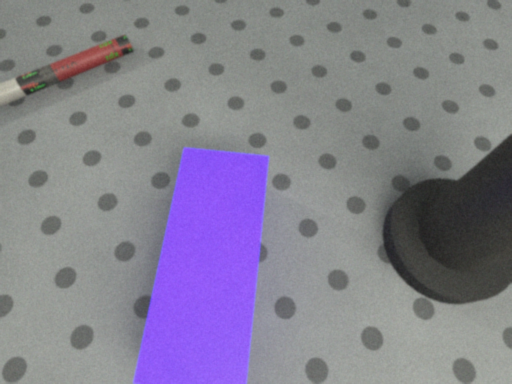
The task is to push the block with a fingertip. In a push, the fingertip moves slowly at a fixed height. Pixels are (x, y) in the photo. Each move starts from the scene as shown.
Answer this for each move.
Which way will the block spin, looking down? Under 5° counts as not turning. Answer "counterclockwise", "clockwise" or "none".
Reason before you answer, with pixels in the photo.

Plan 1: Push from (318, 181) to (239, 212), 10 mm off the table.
Center of mass: (213, 263)
Looking along the push, its line passes 32 mm right of the center of mass.
Pushing on the right turns it counterclockwise.
Answer: counterclockwise

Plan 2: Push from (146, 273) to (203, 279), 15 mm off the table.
Center of mass: (213, 263)
Looking along the push, its line passes 10 mm right of the center of mass.
Pushing on the right turns it counterclockwise.
Answer: counterclockwise

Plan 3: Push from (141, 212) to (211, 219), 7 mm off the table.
Center of mass: (213, 263)
Looking along the push, its line passes 35 mm left of the center of mass.
Pushing on the left turns it clockwise.
Answer: clockwise

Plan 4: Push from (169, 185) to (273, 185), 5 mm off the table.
Center of mass: (213, 263)
Looking along the push, its line passes 65 mm left of the center of mass.
Pushing on the left turns it clockwise.
Answer: clockwise

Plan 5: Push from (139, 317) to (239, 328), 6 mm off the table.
Center of mass: (213, 263)
Looking along the push, its line passes 37 mm right of the center of mass.
Pushing on the right turns it counterclockwise.
Answer: counterclockwise

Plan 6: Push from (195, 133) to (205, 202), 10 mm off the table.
Center of mass: (213, 263)
The line of the push goes through the center of mass.
That leaves almost no lever to turn it.
Answer: none
